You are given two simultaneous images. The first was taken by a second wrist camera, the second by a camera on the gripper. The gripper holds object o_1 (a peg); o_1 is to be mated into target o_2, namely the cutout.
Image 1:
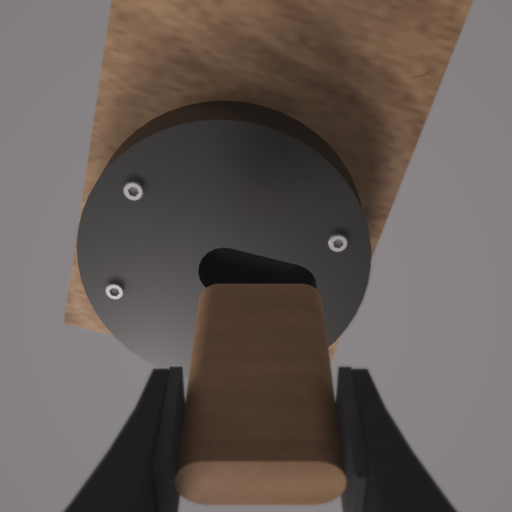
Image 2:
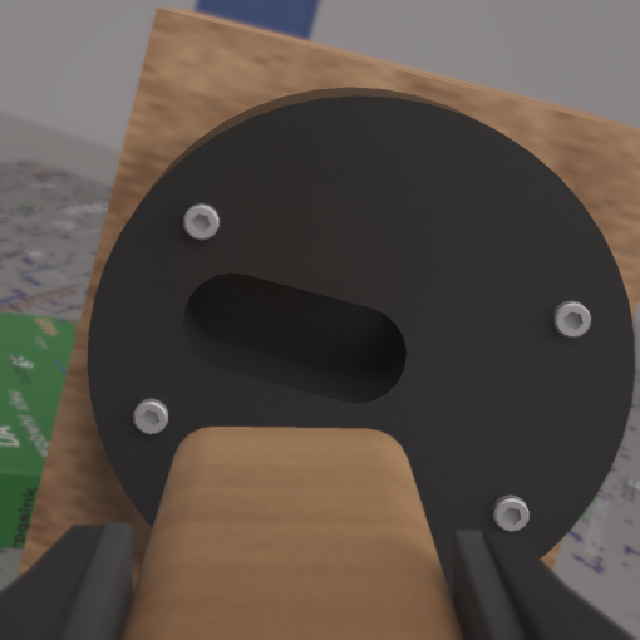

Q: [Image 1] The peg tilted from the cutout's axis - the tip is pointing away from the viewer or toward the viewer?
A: toward

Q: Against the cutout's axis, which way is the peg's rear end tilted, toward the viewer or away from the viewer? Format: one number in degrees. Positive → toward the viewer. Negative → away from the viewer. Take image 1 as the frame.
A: -3.0

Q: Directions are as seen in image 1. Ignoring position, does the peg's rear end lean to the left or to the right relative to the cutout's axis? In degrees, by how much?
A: 0.8 degrees right

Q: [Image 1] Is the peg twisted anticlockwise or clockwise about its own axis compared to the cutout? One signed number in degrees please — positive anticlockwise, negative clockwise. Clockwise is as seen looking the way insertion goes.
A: 15.1

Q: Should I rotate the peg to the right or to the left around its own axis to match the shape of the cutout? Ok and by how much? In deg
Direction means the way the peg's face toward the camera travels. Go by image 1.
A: 15.1 degrees right

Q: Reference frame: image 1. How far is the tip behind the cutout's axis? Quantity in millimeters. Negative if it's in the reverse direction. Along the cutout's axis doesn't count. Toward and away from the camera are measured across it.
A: -7.6

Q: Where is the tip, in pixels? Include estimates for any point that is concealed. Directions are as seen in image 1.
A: [260, 302]

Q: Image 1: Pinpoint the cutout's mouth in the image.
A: [257, 280]

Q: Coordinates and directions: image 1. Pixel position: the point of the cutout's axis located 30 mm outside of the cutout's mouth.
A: [255, 349]

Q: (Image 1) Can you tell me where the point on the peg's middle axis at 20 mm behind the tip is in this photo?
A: [260, 362]

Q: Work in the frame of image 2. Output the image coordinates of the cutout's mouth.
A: [294, 338]

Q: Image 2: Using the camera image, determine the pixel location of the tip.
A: [290, 469]

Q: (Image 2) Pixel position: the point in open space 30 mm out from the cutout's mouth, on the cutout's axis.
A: [299, 424]

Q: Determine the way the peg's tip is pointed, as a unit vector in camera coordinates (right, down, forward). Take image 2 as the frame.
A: [0.08, -0.08, 0.99]

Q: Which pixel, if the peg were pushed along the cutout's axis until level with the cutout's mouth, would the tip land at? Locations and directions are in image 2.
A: [287, 394]

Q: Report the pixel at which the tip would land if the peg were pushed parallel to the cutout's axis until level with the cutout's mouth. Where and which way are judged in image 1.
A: [261, 252]

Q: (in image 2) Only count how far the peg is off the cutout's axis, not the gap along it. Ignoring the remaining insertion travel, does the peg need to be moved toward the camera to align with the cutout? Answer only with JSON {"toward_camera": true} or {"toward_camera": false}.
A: {"toward_camera": true}

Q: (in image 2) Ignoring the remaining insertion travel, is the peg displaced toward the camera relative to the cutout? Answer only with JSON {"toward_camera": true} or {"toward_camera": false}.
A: {"toward_camera": false}
